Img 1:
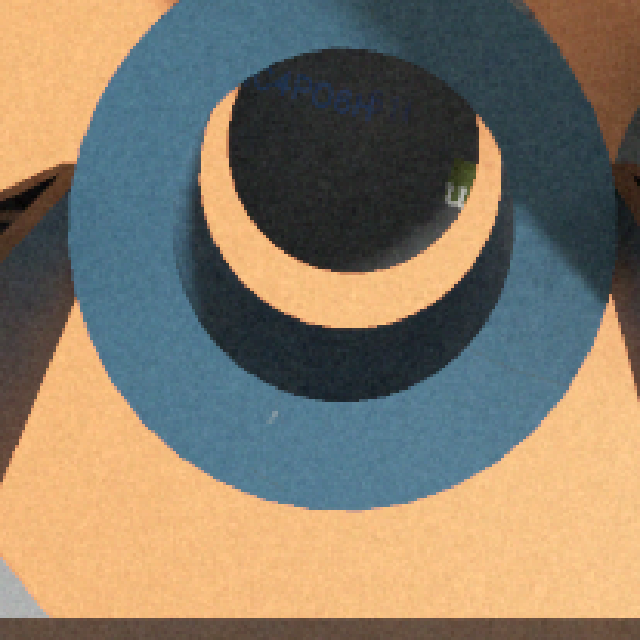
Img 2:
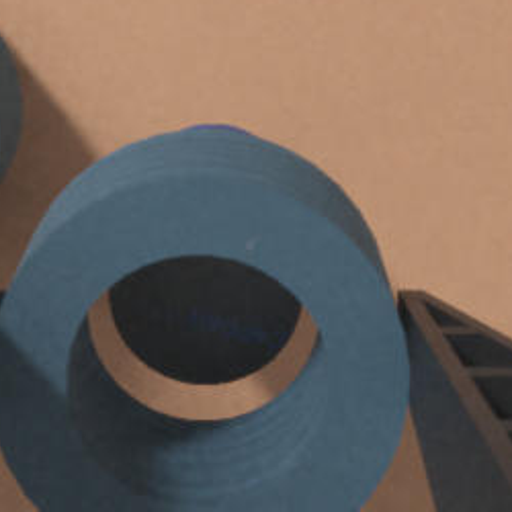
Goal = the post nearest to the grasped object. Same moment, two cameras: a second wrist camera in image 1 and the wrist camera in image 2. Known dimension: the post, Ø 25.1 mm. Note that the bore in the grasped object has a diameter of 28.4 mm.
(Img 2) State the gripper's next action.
It's lined up and straight, so push it straight on.
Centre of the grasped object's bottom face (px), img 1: (350, 171)
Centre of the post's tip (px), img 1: (353, 142)
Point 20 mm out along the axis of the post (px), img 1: (345, 194)
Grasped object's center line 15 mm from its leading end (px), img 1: (344, 214)
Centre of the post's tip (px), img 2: (205, 292)
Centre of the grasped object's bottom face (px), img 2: (203, 309)
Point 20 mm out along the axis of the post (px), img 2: (199, 369)
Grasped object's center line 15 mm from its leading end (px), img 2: (199, 370)
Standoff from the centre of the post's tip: 7.3 mm
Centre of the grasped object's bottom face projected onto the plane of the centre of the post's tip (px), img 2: (205, 284)
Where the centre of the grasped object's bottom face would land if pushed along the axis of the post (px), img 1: (353, 154)
